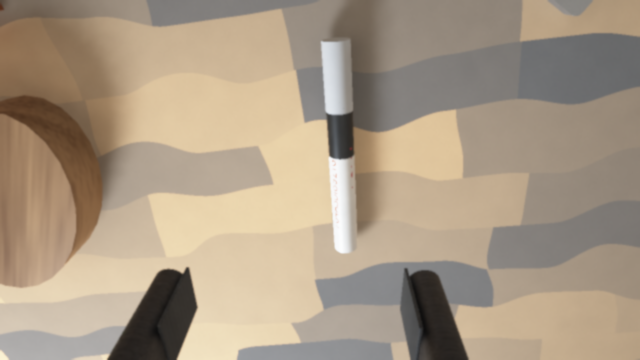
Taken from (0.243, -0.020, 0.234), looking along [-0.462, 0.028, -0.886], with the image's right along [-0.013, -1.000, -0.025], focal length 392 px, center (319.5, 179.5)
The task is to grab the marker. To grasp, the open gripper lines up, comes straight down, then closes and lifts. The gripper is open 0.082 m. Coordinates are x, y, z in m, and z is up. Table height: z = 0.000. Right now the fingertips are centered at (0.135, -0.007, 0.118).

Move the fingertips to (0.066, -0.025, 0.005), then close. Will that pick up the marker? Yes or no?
Yes

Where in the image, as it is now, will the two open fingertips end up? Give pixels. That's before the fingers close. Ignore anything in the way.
(281, 249) and (394, 250)

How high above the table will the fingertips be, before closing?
0.005 m

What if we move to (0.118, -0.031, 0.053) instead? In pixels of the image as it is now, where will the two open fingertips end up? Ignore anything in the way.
(278, 229) and (425, 229)

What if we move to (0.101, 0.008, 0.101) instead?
(184, 316) and (358, 318)
